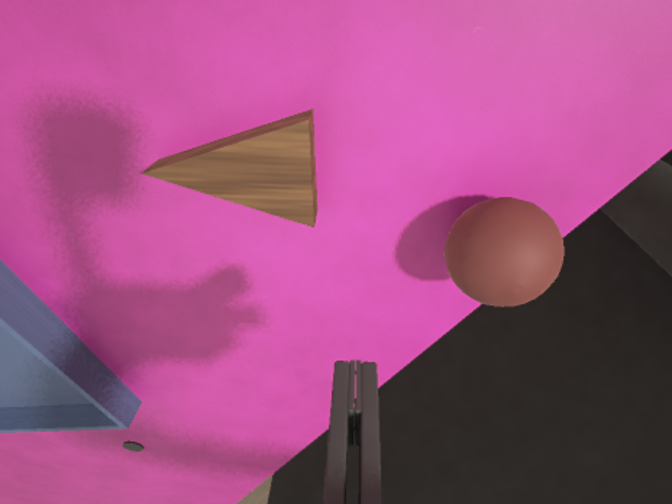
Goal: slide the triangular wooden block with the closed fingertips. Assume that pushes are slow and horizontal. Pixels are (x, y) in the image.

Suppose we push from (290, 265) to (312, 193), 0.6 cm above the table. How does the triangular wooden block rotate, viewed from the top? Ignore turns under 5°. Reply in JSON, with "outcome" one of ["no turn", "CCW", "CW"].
{"outcome": "CCW"}
